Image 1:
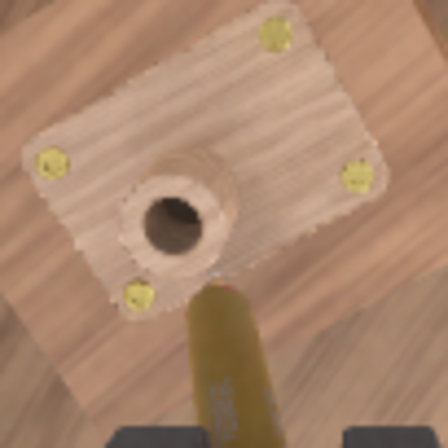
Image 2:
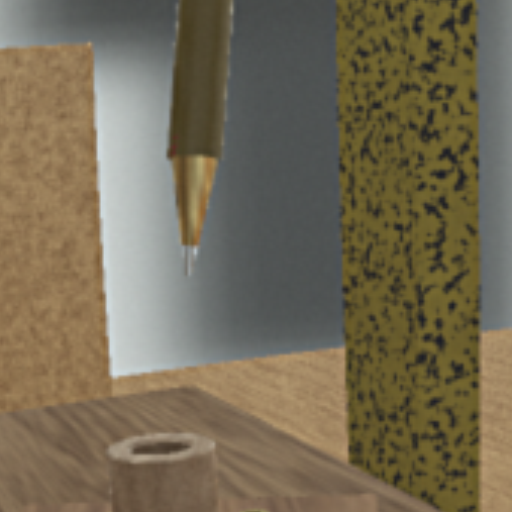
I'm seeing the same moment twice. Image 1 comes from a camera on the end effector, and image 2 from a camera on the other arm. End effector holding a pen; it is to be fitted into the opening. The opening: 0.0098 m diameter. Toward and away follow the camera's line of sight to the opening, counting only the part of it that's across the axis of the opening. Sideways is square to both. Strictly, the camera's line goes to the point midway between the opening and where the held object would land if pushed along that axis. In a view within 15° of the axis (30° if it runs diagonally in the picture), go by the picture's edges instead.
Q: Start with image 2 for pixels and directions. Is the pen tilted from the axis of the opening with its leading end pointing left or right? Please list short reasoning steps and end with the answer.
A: Leading end at (188, 275)
30 mm back along its center line: (198, 94)
If it were straight, that would be at (180, 91)
The difference has a component of 19.4 px right
At about 6.22 px/mm, that's 19.4 / 6.22 = 3.1 mm
Its back end leans asin(3.1 / 30) = 6° that way, so its leading end points left
=> Left
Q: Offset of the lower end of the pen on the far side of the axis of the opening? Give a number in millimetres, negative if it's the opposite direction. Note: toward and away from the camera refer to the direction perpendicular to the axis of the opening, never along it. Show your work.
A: Image 2: leading end at (188, 275), opening at (160, 445)
Image 1: leading end at (212, 275), opening at (172, 227)
Let g be the gap along the axis, d the offset away from image 2's camera, and s the offset to the right in image 2
s ≈ 6.2 mm
In image 2 it looks 27.1 mm out along the axis: 0.97 g + 0.25 d = 27.1
In image 1 it looks 3.2 mm out along the axis: 0.31 g - 0.9 d + 0.32 s = 3.2
Solving: g = 26.0 mm, d = 7.6 mm
=> 7.6
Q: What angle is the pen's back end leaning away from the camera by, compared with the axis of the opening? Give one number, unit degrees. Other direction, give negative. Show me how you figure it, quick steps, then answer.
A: If it were straight, the pen would be seen about 84° from end-on
It's seen about 92° from end-on
Its back end leans 92 - 84 = 8° away from the camera, so its leading end points towards the camera
=> 8
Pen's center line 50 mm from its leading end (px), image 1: (235, 404)
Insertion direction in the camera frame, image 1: [0.00, -0.37, 0.93]
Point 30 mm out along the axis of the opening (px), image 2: (147, 259)
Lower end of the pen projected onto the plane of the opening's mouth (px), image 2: (197, 431)
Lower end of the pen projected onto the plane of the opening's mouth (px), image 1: (232, 228)
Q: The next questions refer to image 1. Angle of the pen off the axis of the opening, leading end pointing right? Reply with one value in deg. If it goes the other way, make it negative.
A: -9
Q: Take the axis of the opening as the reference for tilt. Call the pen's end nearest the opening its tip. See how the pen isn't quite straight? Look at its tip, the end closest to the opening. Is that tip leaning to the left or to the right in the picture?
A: Left
